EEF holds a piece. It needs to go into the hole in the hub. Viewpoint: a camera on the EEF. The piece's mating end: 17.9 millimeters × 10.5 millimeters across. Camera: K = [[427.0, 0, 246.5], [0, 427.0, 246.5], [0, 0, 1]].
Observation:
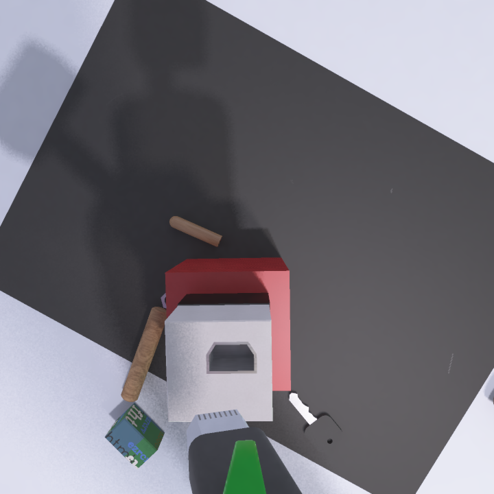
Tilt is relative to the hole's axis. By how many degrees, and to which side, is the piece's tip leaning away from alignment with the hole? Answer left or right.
16 degrees, left
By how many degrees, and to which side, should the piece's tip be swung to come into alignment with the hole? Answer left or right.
16 degrees, right
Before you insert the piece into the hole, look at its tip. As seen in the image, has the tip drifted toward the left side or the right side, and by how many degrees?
The left side, 16 degrees
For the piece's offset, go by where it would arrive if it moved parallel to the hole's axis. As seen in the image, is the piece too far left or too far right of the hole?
Too far left
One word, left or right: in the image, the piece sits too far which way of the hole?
left
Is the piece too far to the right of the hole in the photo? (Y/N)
N
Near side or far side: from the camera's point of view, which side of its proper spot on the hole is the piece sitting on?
Far side
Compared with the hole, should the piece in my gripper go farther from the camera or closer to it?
It should go closer to the camera.
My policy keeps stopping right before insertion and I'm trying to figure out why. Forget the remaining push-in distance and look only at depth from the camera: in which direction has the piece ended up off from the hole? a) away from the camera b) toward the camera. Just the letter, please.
a
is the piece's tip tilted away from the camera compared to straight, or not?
yes
